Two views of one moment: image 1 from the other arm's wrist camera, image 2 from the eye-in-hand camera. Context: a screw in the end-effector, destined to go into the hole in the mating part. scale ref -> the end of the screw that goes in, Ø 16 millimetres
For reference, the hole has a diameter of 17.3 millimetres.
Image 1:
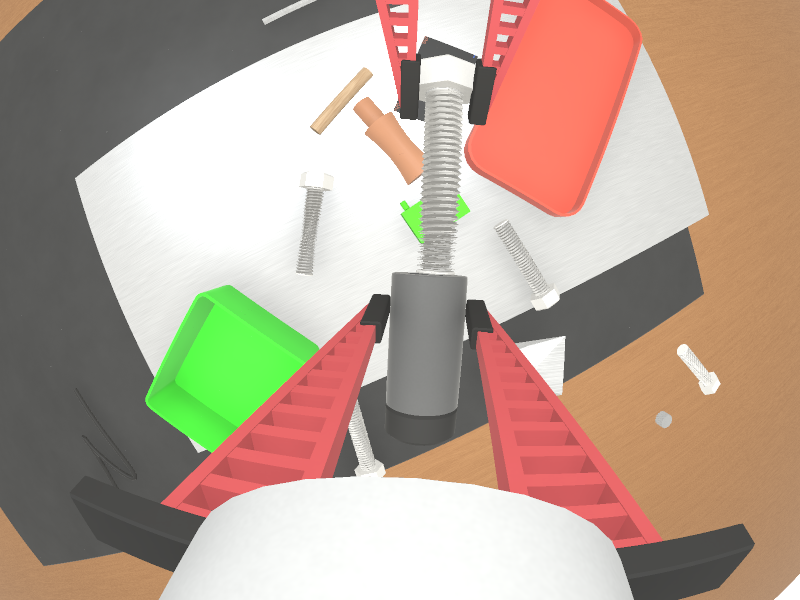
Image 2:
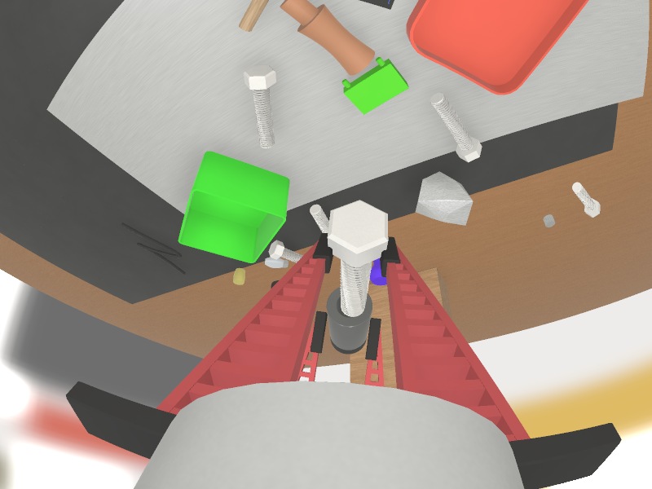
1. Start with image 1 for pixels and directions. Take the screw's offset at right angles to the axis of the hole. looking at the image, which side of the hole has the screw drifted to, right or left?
right

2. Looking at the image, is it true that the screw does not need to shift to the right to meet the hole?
Yes
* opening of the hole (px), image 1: (429, 274)
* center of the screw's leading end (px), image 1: (435, 273)
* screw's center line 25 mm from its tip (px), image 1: (439, 210)
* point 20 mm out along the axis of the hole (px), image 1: (432, 223)
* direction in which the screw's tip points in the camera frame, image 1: [-0.06, 0.99, 0.12]
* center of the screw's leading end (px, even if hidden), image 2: (352, 306)
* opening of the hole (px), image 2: (349, 305)
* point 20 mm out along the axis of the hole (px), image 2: (350, 291)
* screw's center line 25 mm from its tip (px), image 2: (354, 288)
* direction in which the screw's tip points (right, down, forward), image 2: [0.05, 0.55, 0.83]
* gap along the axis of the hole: 0.3 mm
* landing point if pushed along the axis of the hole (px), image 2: (352, 306)
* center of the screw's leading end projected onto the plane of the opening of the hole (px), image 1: (435, 274)
